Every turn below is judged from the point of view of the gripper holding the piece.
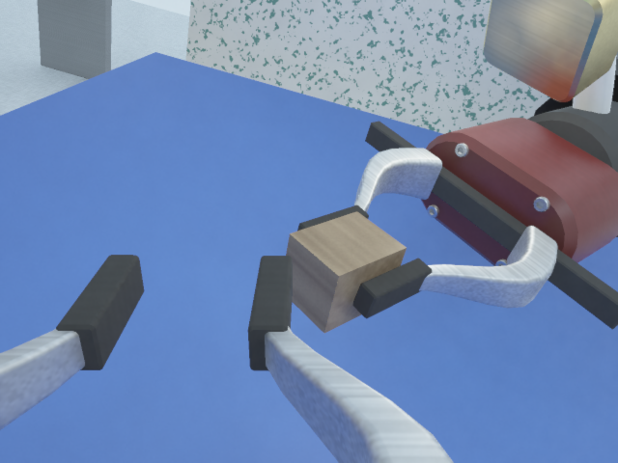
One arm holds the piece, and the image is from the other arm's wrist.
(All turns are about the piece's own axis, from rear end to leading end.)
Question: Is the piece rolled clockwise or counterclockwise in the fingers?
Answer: clockwise
